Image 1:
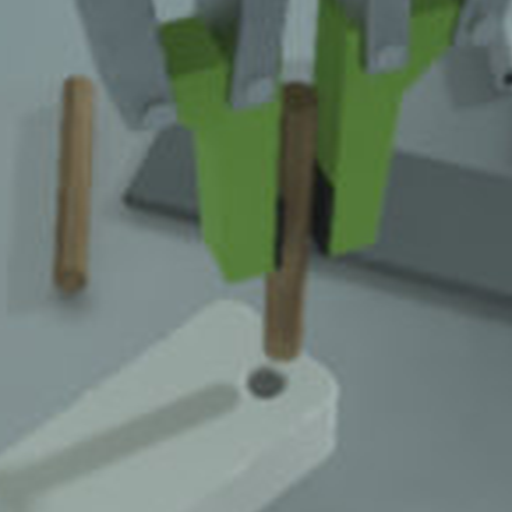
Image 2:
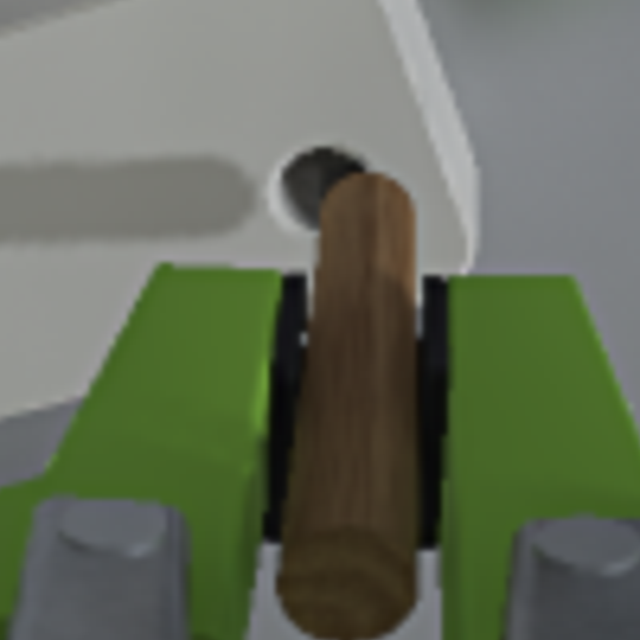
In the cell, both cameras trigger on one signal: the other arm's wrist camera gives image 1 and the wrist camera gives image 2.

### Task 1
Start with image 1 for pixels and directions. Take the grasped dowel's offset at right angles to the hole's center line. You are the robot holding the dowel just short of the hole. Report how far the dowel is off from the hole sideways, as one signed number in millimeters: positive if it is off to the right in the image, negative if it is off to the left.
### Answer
+3 mm
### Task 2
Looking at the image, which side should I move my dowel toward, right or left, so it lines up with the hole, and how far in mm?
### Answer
Left, 3 mm
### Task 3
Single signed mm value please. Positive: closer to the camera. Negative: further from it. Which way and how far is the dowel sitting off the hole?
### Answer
-2
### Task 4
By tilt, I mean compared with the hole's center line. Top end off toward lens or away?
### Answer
away
